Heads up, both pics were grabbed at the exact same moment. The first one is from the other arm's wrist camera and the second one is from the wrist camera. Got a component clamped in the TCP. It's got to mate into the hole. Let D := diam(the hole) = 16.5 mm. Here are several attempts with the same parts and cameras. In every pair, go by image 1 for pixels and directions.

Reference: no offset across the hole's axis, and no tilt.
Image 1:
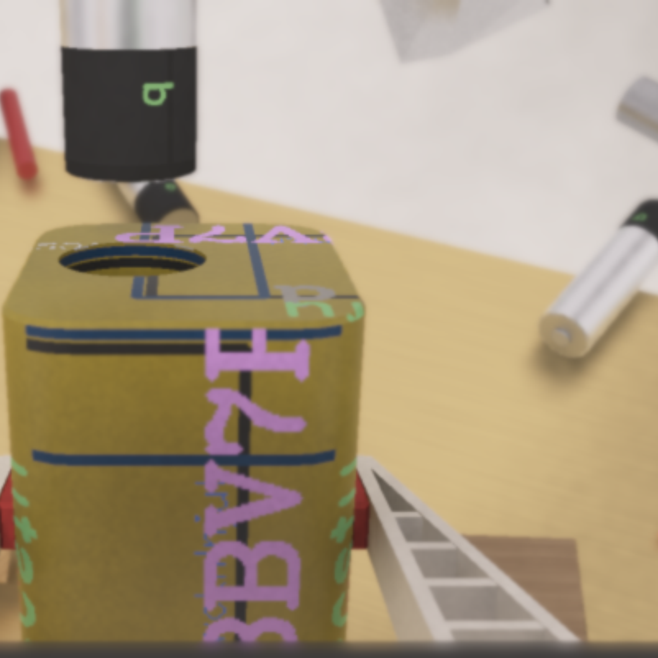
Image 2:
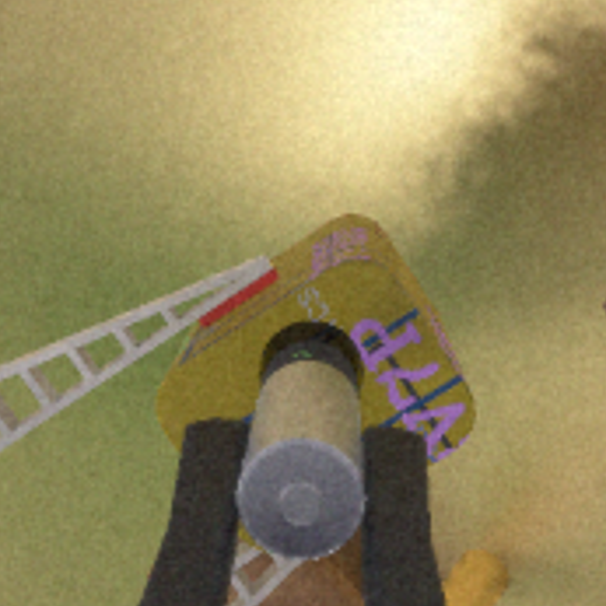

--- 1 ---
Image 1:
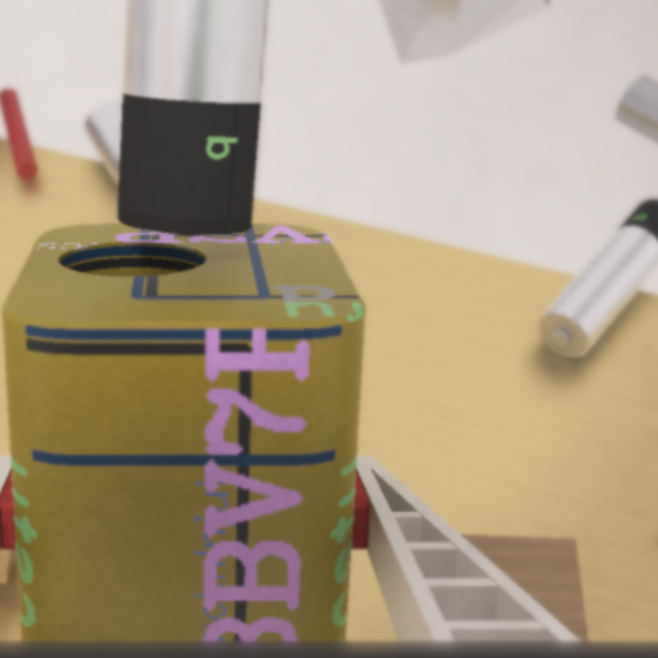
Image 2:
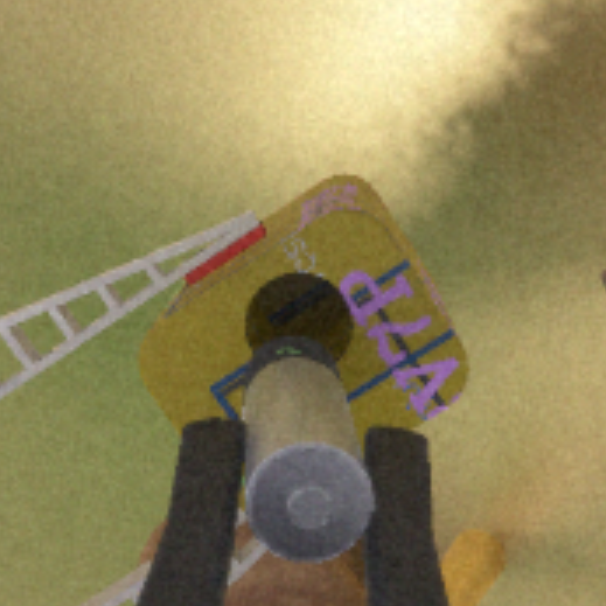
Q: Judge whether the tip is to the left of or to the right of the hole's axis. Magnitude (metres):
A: 0.0056 m right

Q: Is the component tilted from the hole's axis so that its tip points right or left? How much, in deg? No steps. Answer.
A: 4 degrees left
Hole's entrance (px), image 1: [132, 258]
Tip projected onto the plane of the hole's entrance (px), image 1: [184, 269]
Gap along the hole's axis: 0.0047 m

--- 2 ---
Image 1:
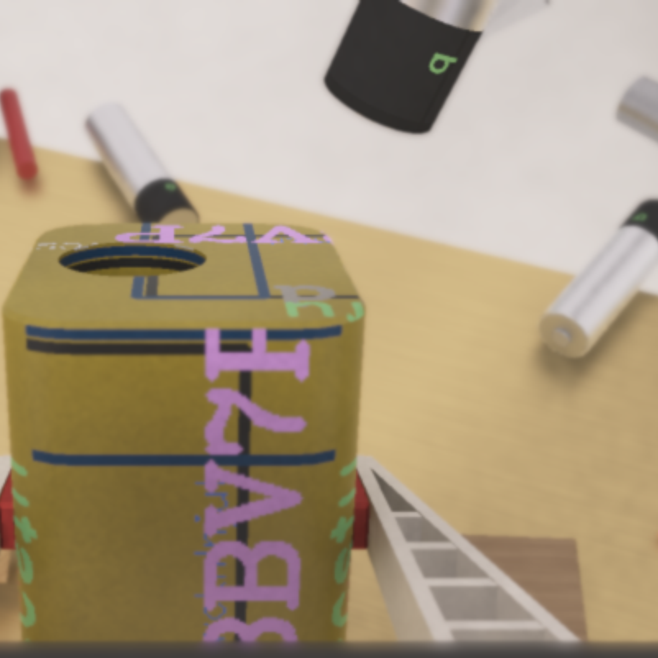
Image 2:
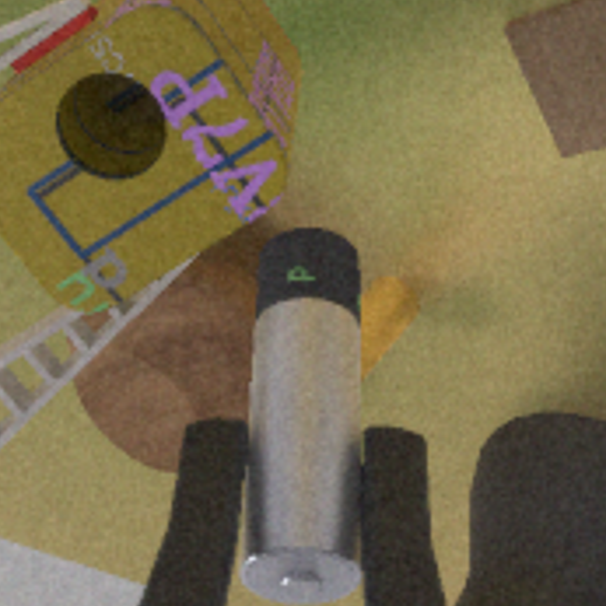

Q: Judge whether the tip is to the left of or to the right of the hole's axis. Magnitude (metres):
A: 0.0276 m right

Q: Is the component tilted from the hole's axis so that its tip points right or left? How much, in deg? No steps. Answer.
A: 22 degrees left
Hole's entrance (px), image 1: [132, 258]
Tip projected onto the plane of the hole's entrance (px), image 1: [369, 227]
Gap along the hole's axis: 0.0145 m

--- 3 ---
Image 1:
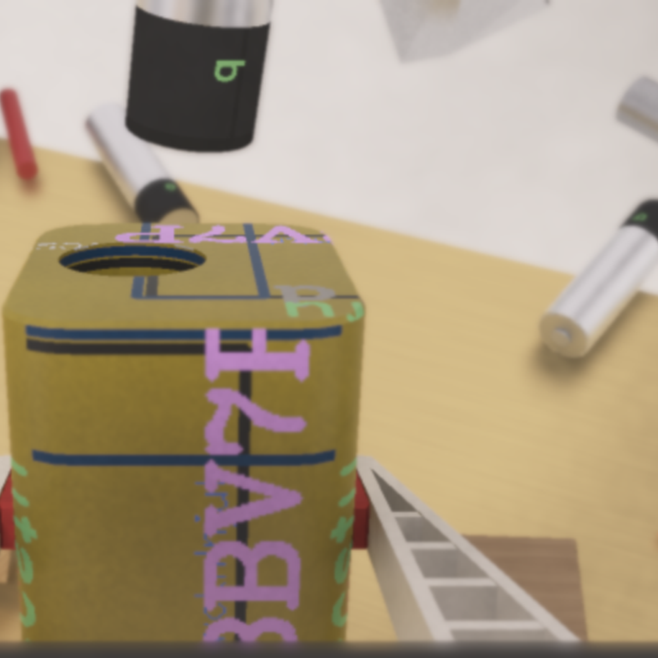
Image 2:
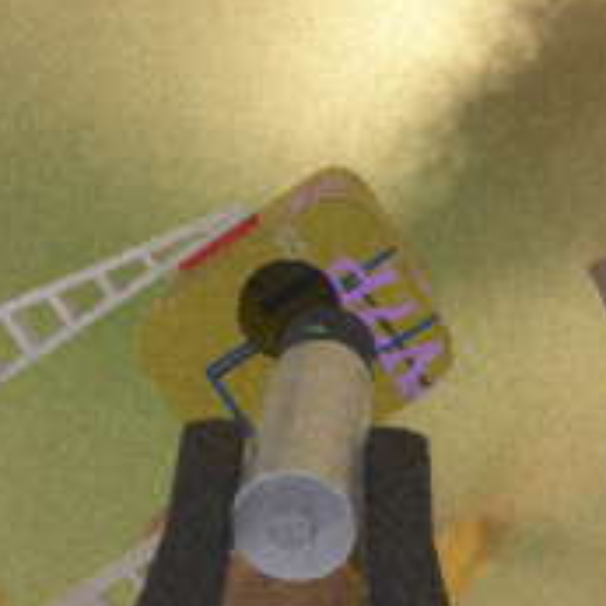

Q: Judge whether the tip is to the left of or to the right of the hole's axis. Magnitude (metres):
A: 0.0064 m right

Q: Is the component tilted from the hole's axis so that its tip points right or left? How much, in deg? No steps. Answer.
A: 6 degrees left
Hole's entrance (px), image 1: [132, 258]
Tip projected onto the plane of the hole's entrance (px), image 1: [188, 251]
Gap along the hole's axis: 0.0130 m

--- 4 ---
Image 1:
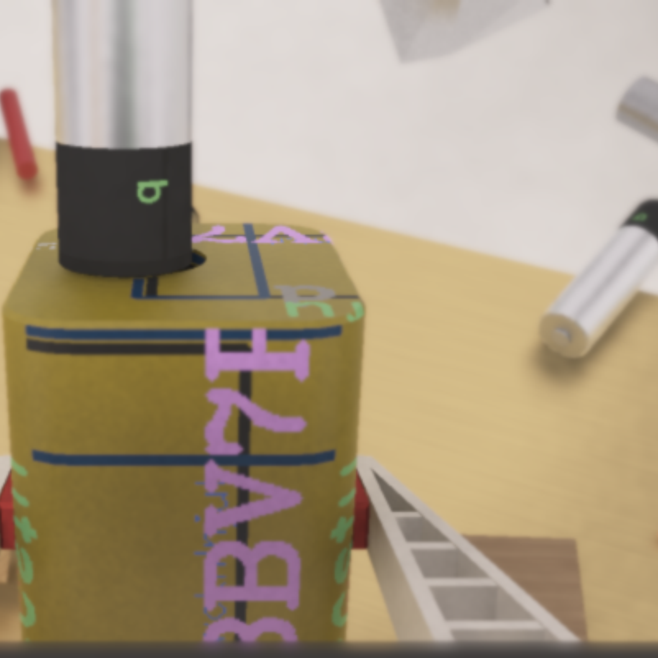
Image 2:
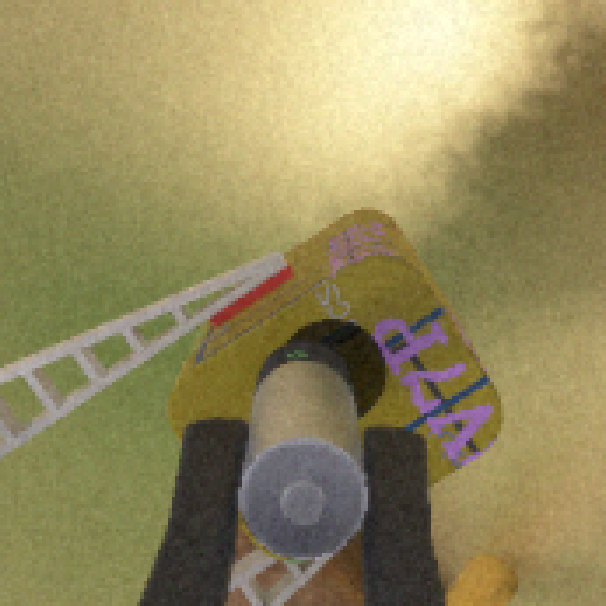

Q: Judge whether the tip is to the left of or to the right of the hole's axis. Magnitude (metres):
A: 0.0008 m left

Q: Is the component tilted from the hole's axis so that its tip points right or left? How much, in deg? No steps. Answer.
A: 0 degrees
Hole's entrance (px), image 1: [132, 258]
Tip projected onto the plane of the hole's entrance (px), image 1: [125, 268]
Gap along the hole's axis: 0.0004 m

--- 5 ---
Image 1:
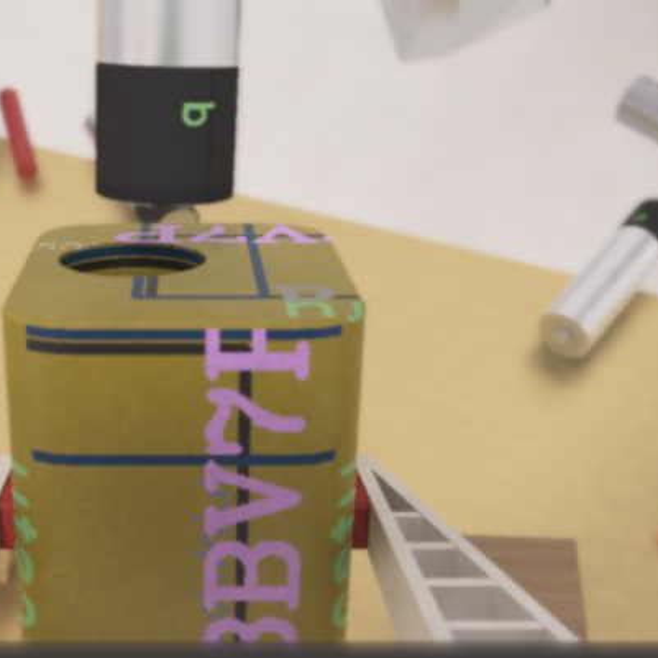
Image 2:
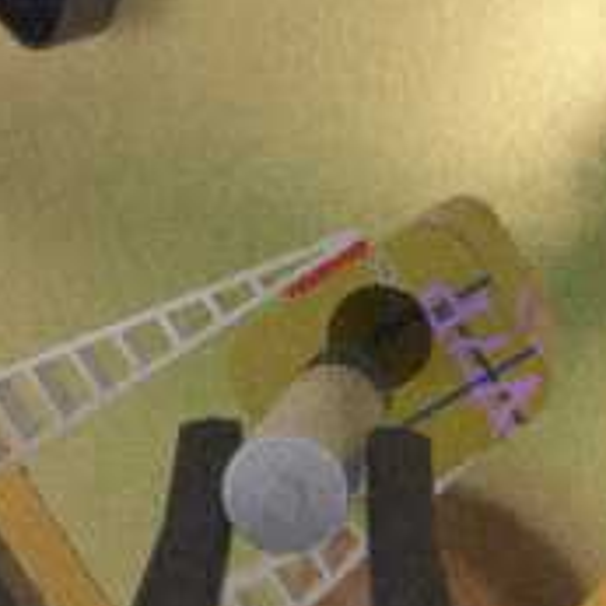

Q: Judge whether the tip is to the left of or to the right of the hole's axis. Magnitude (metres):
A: 0.0035 m right

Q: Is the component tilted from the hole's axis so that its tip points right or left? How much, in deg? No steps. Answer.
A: 2 degrees left
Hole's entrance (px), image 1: [132, 258]
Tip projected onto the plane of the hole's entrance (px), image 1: [164, 273]
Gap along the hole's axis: 0.0082 m
